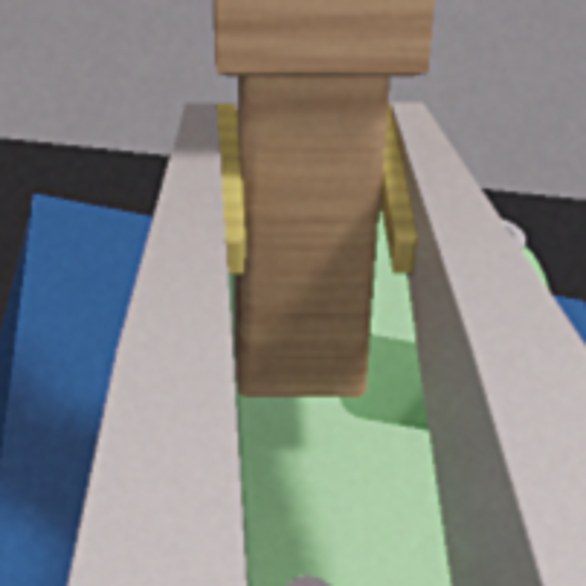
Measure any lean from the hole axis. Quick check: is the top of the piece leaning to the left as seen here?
Yes.
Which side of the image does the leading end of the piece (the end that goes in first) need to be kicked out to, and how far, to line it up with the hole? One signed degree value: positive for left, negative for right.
13°
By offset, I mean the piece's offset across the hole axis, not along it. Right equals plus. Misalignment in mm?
-11 mm
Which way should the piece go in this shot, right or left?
It should go right.
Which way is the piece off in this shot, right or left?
It's off to the left.
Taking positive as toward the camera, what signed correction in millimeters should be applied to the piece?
-15 mm
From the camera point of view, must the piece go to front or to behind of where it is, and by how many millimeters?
To behind, 15 mm
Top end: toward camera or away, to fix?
away
